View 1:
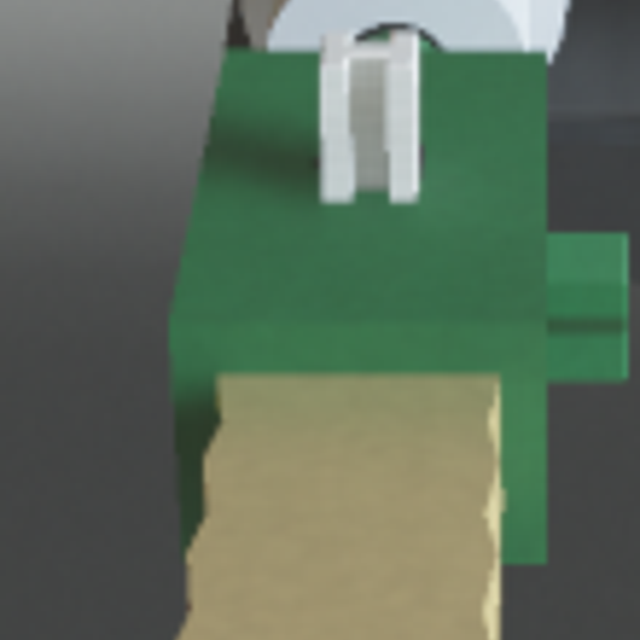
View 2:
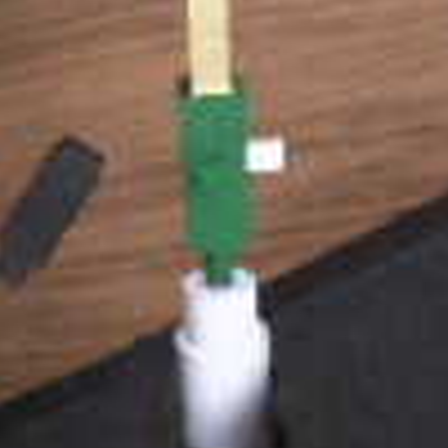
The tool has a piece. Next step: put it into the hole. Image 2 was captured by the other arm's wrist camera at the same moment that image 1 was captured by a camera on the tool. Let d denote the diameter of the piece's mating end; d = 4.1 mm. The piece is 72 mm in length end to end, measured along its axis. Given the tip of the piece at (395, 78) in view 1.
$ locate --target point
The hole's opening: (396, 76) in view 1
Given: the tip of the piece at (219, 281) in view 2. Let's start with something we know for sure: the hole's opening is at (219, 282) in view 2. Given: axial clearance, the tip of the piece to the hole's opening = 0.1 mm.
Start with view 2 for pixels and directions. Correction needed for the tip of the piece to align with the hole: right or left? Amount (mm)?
0.0 mm
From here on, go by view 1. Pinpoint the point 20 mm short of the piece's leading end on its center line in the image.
(372, 329)
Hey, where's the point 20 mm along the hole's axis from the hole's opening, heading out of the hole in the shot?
(372, 326)
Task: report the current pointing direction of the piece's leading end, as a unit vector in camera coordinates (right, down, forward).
[0.00, -0.47, 0.88]
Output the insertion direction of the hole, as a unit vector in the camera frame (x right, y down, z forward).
[0.00, -0.47, 0.88]
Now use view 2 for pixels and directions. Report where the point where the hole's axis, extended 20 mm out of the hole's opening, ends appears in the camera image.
(213, 142)
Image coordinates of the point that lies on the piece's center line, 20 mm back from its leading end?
(213, 141)
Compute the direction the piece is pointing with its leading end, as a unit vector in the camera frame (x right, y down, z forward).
[0.06, 0.96, 0.27]
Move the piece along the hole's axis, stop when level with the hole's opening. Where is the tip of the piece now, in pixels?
(219, 282)
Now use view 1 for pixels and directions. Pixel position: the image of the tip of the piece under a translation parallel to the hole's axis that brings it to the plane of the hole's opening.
(396, 76)
